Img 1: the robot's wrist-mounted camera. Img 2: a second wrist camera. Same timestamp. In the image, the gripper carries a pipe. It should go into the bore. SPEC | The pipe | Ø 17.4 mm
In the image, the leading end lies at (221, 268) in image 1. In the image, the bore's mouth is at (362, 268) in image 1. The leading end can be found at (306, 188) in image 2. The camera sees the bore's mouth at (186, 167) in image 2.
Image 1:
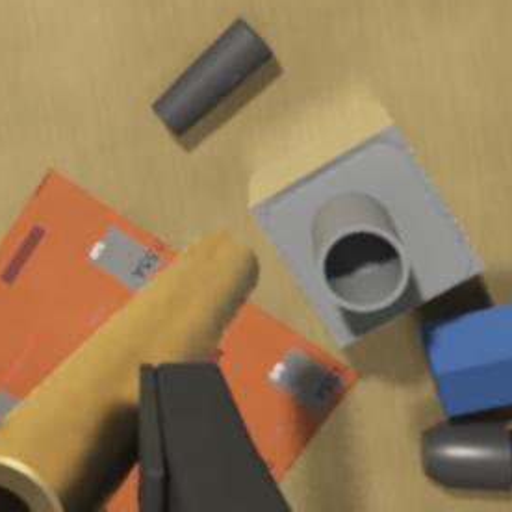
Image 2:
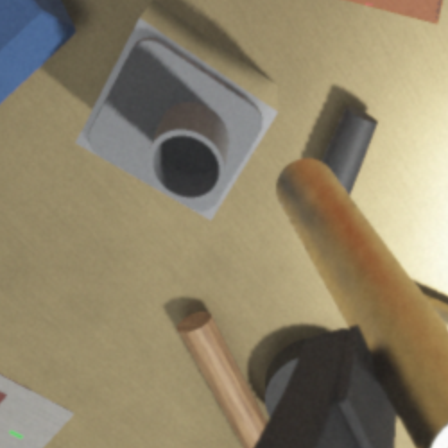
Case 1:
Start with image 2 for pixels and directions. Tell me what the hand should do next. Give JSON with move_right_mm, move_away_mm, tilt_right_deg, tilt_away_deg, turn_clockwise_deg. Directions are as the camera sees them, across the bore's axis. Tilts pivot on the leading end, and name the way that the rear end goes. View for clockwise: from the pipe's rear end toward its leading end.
{"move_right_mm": -34.3, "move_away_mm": 10.0, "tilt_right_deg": -11, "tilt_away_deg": 1, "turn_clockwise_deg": 0}
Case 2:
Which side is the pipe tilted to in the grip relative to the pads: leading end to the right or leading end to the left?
Left
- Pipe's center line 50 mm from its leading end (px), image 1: (163, 336)
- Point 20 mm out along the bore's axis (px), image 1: (371, 297)
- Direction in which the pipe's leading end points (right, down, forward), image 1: [0.31, -0.06, 0.95]
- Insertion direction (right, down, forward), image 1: [0.14, -0.15, 0.98]
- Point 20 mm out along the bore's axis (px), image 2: (180, 190)
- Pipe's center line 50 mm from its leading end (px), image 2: (355, 265)
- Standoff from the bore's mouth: 30.7 mm
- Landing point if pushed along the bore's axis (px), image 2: (302, 154)
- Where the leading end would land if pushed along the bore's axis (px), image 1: (225, 227)
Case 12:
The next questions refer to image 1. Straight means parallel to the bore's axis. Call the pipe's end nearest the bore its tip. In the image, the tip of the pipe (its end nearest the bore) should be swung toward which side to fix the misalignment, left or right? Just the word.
left
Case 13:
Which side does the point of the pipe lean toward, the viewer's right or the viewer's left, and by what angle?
The viewer's right, 9°
